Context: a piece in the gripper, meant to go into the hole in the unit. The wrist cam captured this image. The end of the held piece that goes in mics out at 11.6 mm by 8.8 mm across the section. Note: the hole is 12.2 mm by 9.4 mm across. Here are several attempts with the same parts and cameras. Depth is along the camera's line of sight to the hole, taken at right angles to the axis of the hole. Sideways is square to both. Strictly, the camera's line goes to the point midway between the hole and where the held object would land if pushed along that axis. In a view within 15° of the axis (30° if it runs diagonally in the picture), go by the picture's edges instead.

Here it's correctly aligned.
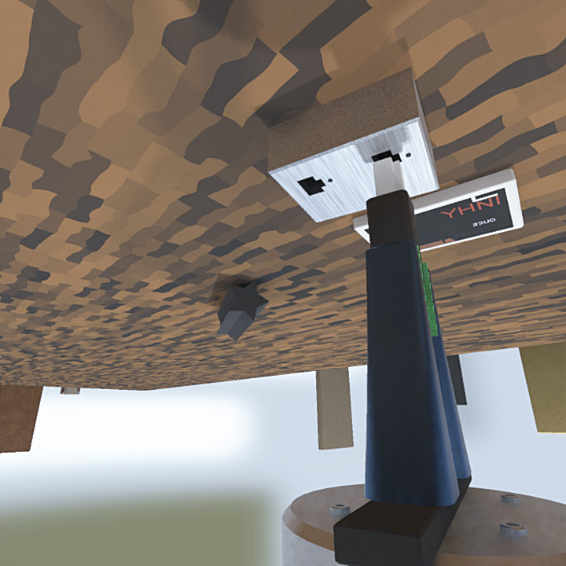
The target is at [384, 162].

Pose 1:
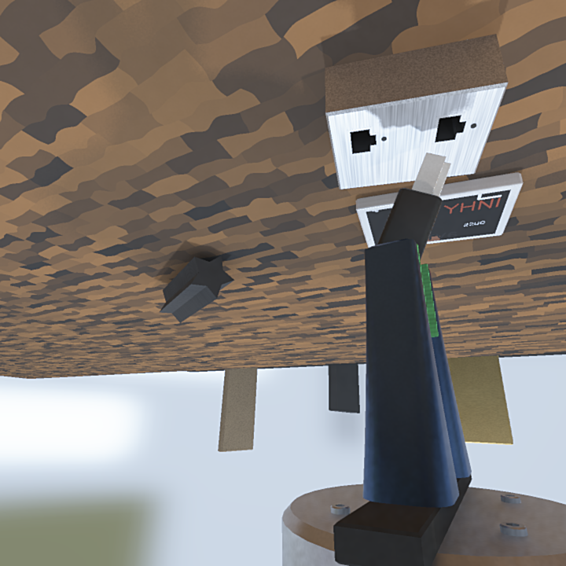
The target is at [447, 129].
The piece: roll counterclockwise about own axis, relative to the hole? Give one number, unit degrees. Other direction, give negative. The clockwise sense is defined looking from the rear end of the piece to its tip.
-1.0

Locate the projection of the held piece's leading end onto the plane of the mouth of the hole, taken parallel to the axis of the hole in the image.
[429, 132]

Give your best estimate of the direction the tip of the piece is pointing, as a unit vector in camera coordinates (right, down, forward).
[0.39, -0.91, 0.12]

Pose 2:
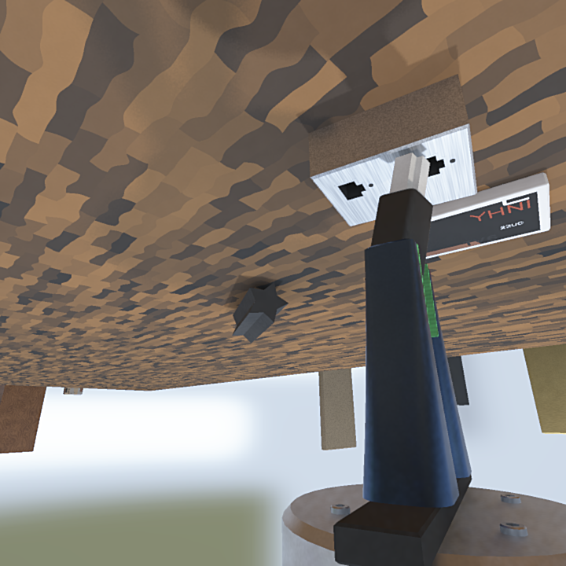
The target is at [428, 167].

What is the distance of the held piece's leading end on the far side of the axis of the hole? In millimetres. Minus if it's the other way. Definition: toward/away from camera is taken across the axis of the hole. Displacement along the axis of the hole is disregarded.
-9.0

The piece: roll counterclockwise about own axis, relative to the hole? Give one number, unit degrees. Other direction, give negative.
17.8

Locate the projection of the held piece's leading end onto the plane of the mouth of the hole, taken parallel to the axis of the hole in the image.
[411, 157]

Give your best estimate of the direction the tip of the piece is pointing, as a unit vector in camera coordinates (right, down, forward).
[0.22, -0.95, 0.22]

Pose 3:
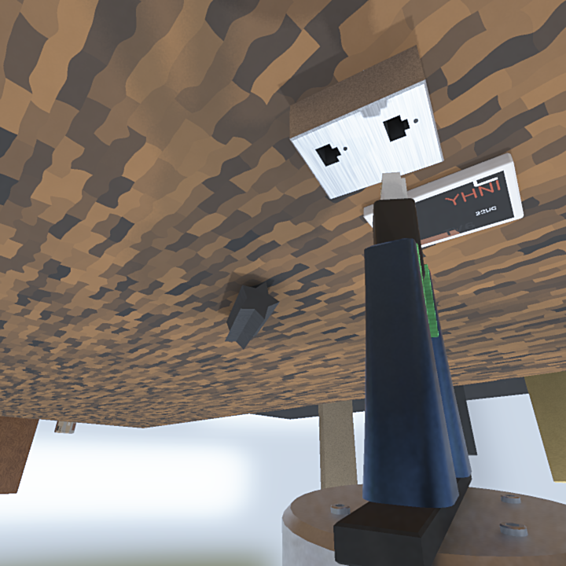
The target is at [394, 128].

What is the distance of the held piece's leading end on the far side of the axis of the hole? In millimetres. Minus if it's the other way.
0.5

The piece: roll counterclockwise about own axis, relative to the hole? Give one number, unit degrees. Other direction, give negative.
-19.8

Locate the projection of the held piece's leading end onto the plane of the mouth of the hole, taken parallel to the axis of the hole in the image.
[382, 133]

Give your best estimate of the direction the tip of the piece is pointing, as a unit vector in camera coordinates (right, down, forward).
[0.08, -0.85, 0.52]

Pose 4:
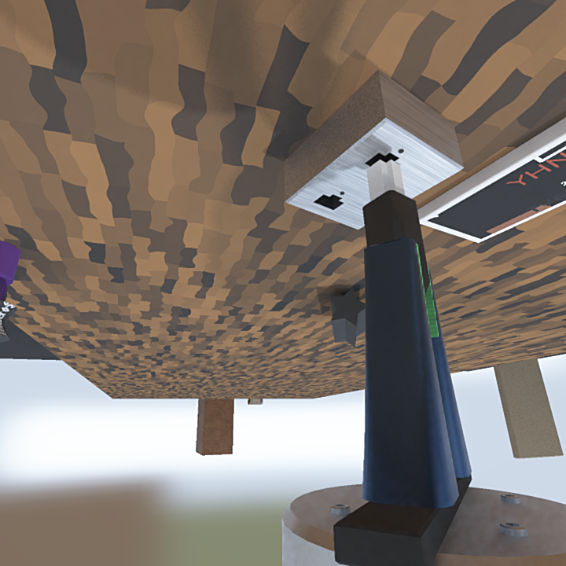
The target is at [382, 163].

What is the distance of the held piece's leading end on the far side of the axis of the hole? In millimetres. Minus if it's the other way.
-0.2

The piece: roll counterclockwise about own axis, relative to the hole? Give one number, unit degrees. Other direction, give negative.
0.0

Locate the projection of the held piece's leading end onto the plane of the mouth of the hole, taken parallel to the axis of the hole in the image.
[382, 163]

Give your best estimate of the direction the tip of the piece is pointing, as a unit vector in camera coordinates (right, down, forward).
[-0.02, -0.93, 0.36]

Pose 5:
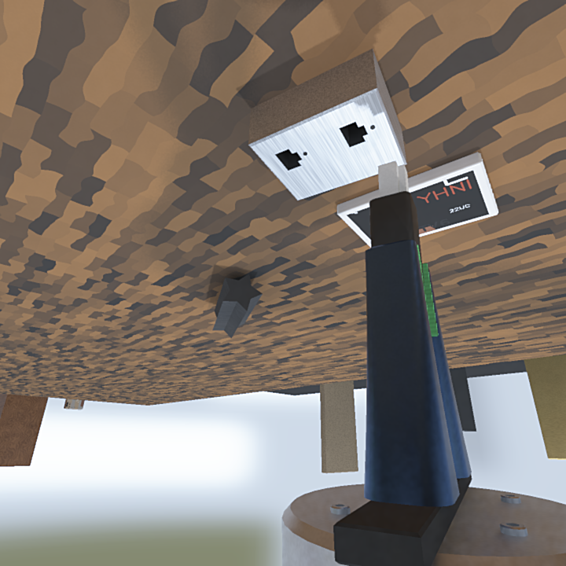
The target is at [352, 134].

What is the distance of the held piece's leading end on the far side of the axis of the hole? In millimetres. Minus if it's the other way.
-1.3

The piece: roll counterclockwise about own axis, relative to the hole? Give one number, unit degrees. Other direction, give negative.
-0.8

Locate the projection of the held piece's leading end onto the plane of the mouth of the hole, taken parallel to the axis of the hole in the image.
[385, 126]

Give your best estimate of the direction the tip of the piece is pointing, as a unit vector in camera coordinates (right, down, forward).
[0.06, -0.92, 0.39]

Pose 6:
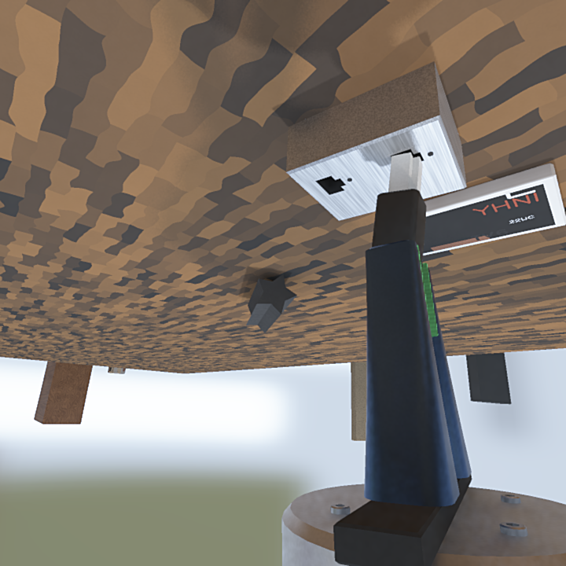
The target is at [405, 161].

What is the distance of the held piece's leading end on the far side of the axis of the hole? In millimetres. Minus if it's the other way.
0.0

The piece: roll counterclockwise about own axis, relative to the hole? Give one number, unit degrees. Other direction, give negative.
-2.8

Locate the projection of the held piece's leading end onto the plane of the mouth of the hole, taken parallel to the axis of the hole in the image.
[405, 161]

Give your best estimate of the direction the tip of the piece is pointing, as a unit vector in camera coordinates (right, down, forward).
[0.16, -0.96, 0.24]

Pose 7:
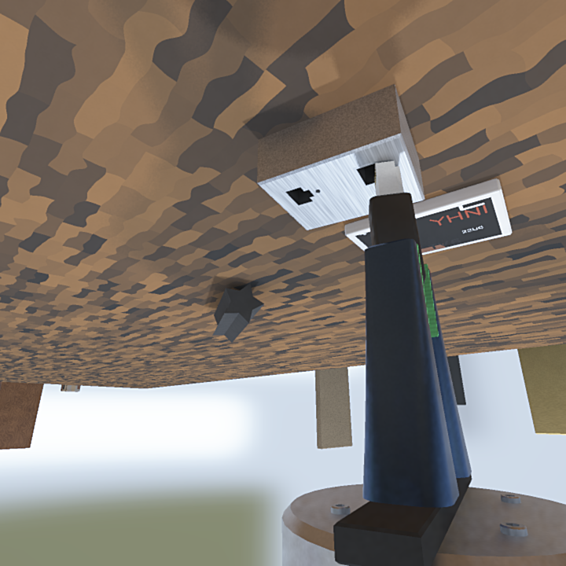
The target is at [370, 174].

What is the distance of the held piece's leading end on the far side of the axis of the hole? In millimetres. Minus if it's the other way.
-1.6

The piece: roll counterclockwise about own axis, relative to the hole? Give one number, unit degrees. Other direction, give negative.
-18.4

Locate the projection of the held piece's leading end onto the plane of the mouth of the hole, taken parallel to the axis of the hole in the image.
[383, 169]

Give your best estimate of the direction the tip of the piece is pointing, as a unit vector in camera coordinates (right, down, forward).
[-0.01, -0.92, 0.39]
